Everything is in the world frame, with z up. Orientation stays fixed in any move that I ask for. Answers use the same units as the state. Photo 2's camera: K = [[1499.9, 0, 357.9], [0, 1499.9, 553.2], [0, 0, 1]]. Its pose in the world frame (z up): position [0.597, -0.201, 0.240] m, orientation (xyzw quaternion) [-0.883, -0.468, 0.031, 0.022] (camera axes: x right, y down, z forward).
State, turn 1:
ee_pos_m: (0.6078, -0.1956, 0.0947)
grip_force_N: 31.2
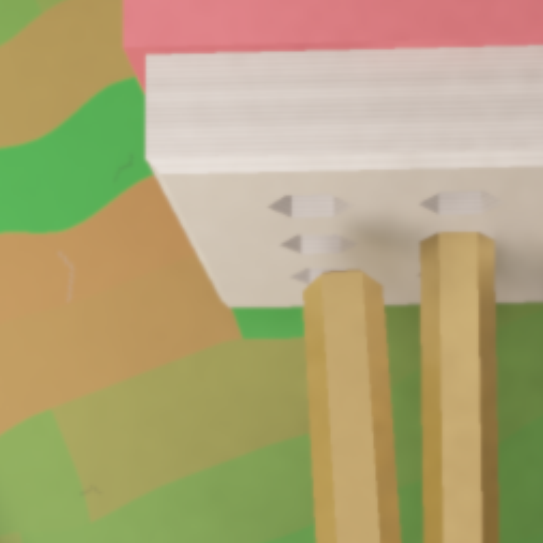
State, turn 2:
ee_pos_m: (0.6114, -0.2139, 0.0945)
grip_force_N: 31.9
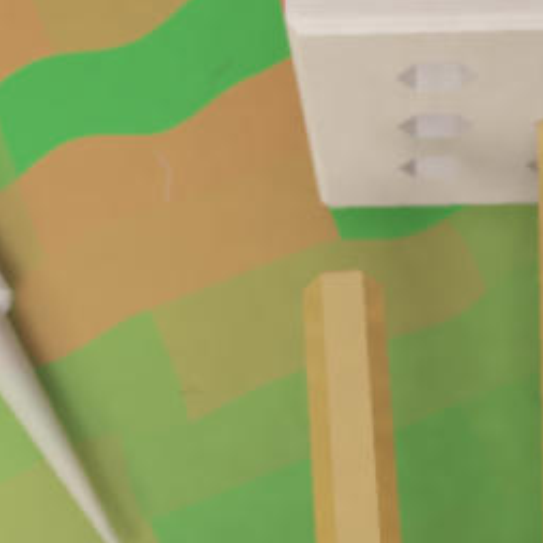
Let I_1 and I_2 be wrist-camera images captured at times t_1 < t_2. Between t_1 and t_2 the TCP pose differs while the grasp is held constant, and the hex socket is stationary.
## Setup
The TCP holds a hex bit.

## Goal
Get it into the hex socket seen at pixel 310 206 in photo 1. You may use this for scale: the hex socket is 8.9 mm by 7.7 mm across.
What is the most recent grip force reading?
31.9 N
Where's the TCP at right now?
(0.6114, -0.2139, 0.0945)
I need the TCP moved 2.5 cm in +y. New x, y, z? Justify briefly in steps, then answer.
Now at (0.6114, -0.2139, 0.0945)
Move by (0.0000, 0.0250, 0.0000)
x: 0.6114 + 0.0000 = 0.6114
y: -0.2139 + 0.0250 = -0.1889
z: 0.0945 + 0.0000 = 0.0945
Answer: (0.6114, -0.1889, 0.0945)
